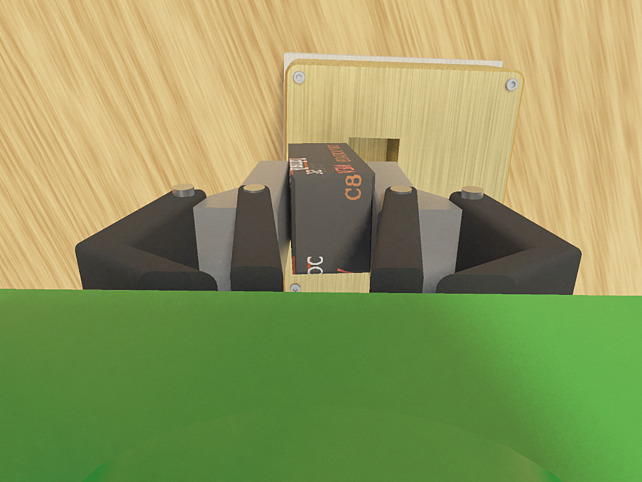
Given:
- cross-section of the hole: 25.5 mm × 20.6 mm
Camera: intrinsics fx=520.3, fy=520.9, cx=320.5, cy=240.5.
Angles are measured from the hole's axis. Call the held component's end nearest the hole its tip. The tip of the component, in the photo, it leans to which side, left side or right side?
left
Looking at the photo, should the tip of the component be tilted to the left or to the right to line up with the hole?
To the right.
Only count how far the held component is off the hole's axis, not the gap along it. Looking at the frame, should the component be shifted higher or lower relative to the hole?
Lower
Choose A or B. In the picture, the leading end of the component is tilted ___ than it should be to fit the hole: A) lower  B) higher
A
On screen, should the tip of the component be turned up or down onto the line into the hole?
up
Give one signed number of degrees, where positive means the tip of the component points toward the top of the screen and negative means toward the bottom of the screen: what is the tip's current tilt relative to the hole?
-4
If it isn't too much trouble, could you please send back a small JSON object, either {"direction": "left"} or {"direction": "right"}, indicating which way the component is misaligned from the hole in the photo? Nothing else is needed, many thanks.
{"direction": "left"}
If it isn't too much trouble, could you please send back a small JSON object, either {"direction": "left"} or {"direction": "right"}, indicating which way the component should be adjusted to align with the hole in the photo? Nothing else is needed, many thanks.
{"direction": "right"}
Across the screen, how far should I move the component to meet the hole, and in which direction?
23 mm to the right
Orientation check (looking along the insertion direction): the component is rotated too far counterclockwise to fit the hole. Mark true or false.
True
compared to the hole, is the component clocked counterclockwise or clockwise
counterclockwise
